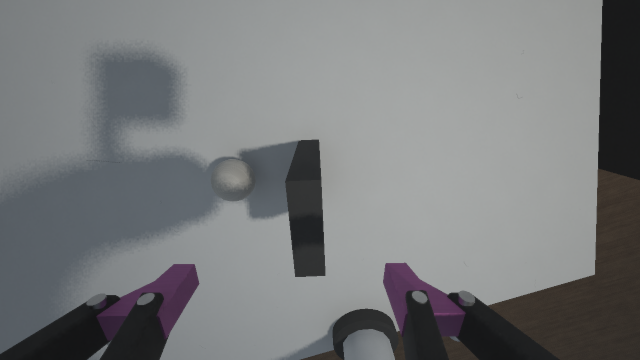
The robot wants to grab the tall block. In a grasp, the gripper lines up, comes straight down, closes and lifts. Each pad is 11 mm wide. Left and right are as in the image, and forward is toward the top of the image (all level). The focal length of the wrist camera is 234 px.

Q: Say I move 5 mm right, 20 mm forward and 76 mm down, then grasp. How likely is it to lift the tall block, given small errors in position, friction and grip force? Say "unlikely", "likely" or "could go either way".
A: likely

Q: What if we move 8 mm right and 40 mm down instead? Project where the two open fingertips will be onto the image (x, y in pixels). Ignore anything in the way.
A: [245, 221] and [378, 220]

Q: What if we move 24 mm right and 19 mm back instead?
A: [260, 308] and [433, 307]
